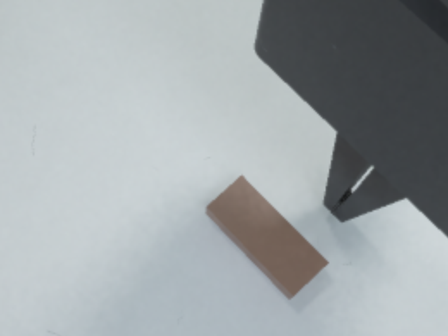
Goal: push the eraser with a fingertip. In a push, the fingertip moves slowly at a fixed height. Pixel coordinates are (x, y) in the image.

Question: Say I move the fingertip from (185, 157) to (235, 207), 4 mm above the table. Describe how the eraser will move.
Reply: It slides along with almost no turn.
